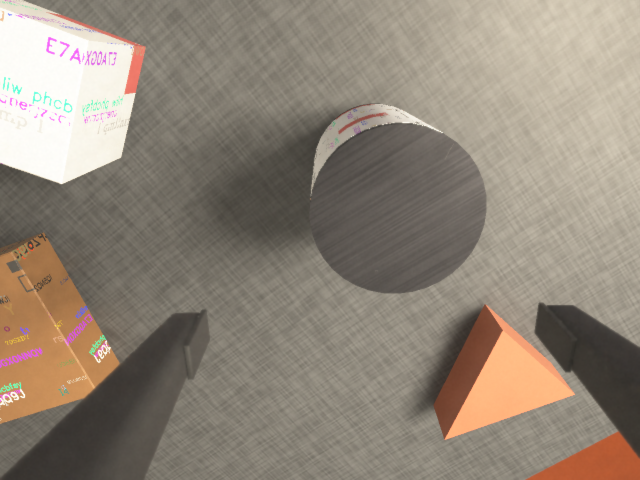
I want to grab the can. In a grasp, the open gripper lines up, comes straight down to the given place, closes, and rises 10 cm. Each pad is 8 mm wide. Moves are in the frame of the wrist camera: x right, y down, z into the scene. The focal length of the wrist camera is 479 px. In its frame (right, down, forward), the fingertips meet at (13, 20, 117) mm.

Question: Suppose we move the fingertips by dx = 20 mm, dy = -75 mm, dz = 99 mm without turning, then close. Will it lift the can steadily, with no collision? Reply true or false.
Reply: false

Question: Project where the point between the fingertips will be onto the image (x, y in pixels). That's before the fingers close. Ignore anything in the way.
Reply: (392, 117)

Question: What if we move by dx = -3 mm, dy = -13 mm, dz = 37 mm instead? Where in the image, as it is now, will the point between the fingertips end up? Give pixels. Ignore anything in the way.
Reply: (349, 262)
